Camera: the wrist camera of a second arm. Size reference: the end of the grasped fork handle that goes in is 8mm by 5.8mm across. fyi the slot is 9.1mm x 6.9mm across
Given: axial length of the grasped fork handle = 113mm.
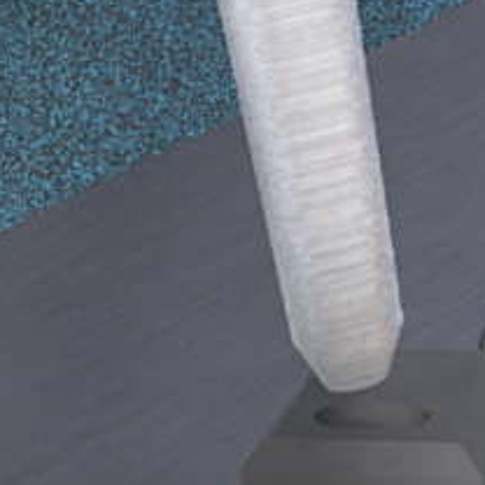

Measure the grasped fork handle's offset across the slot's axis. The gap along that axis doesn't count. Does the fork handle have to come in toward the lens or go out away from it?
out

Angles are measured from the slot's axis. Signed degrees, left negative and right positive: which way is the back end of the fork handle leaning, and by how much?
-7°

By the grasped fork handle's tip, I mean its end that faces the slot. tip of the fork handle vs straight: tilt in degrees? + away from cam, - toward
+15°

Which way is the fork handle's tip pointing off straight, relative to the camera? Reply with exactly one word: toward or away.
away

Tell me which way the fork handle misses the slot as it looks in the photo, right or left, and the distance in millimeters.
Left, 1.1 millimeters

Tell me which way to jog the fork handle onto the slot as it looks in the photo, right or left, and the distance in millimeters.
Right, 1.1 millimeters

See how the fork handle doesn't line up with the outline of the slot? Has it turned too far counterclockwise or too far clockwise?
counterclockwise
